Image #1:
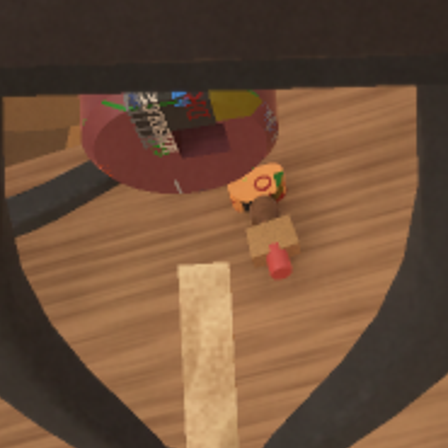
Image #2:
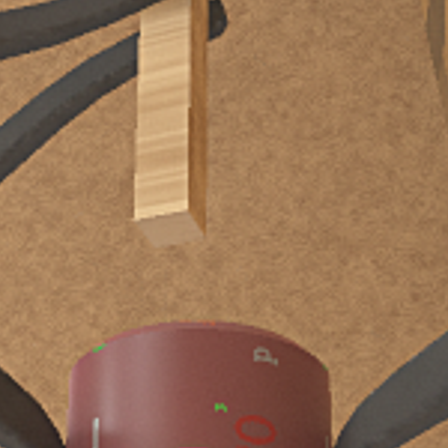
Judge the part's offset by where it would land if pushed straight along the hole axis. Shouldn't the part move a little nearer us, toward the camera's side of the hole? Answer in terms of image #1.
No

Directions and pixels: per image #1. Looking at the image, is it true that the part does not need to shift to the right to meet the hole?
No

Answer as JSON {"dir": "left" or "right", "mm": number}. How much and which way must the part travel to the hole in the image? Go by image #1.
{"dir": "right", "mm": 0.8}

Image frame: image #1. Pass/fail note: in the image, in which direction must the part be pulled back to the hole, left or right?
Right

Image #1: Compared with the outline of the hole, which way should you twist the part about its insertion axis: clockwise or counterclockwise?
Twist it counterclockwise.
